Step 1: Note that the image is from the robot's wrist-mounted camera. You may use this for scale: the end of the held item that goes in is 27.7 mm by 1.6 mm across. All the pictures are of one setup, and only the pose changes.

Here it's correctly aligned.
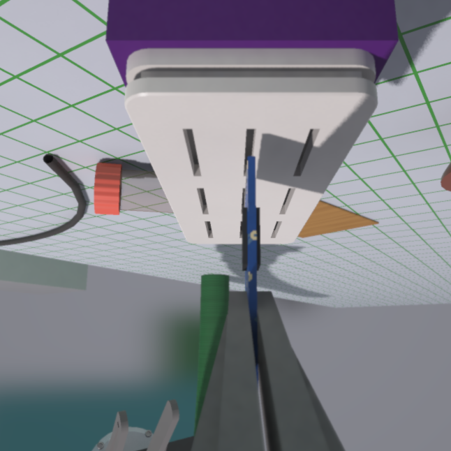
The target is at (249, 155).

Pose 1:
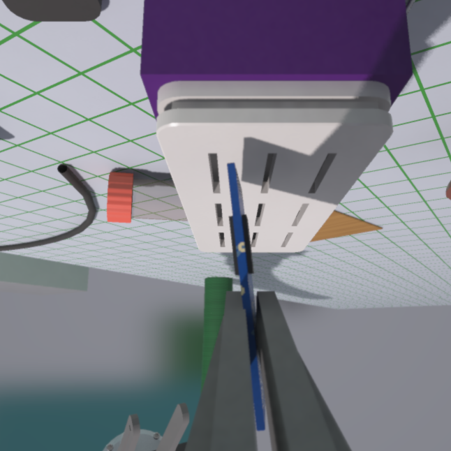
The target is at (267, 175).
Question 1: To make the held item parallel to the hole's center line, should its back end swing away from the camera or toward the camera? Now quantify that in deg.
toward, 8 deg

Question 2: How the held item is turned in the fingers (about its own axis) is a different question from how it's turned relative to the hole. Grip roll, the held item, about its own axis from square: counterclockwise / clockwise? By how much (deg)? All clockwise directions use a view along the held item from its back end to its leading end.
counterclockwise, 4 deg

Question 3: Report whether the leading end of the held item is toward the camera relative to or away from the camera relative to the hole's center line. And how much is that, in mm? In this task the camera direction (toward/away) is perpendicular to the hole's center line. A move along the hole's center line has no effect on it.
toward, 10.9 mm
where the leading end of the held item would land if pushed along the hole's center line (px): (235, 159)
